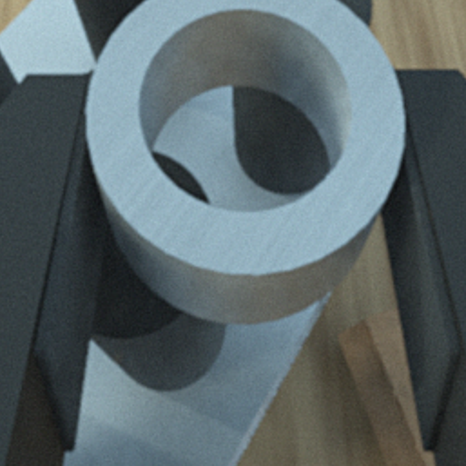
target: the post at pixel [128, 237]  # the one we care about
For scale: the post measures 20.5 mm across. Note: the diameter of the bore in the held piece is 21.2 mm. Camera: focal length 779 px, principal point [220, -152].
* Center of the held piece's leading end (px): [240, 170]
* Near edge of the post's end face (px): [145, 335]
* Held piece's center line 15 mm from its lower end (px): [244, 113]
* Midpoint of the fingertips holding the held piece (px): [242, 120]
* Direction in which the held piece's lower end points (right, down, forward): [-0.01, 0.69, 0.72]
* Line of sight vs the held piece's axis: 21 deg
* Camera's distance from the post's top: 10.3 cm
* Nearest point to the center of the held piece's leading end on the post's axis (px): [122, 224]
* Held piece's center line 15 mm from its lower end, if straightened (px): [239, 123]
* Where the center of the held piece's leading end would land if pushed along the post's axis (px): [240, 185]

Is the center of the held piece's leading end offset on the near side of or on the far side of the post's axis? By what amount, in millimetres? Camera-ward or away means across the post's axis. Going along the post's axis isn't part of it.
Far side, 2 mm

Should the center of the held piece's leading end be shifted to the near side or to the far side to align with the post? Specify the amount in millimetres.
Near side, 2 mm

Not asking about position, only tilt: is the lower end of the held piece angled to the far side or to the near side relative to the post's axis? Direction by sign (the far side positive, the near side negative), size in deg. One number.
-3
